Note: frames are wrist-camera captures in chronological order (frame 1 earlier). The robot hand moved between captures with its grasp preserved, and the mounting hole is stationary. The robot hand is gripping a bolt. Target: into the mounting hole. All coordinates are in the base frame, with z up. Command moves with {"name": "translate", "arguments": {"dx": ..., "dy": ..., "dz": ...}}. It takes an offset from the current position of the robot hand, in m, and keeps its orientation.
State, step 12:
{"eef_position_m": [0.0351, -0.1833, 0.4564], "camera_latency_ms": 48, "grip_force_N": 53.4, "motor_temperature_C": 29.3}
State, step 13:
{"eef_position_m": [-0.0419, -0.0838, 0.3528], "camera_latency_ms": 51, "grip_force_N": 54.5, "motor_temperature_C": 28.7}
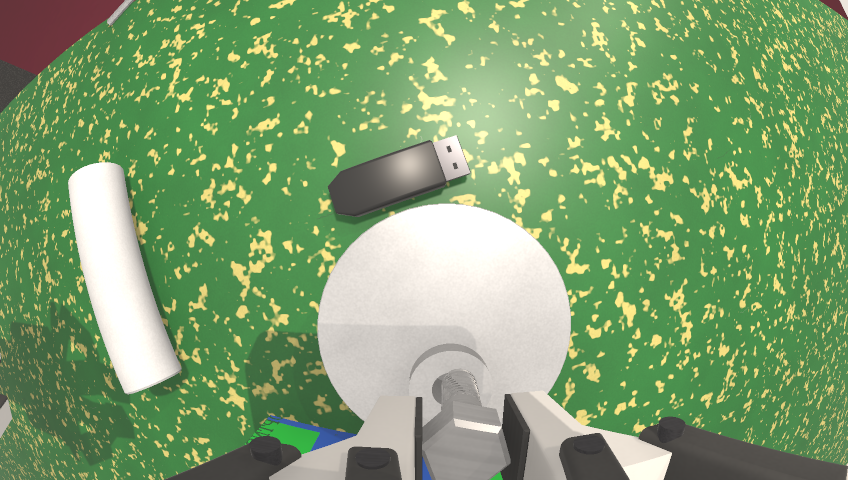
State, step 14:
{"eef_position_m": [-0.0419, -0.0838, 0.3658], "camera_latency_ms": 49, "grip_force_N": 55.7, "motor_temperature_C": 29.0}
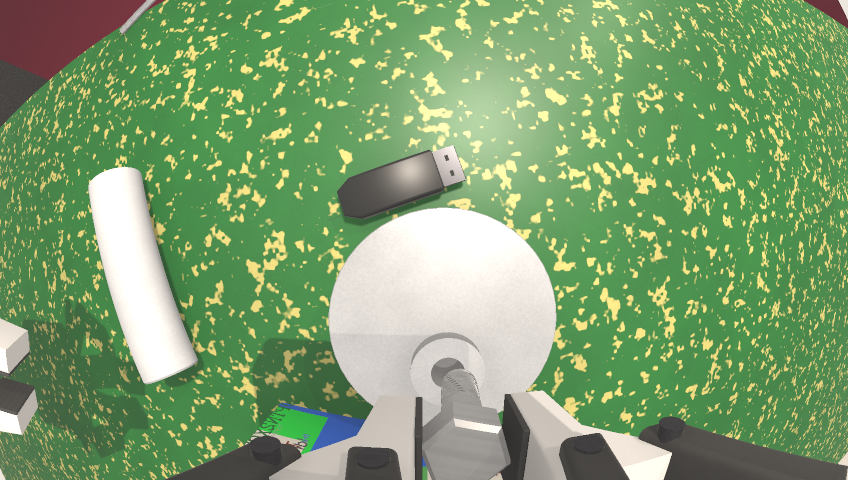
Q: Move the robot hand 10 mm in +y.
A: {"name": "translate", "arguments": {"dx": 0.0000, "dy": 0.0100, "dz": 0.0000}}

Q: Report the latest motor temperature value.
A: 29.0 C
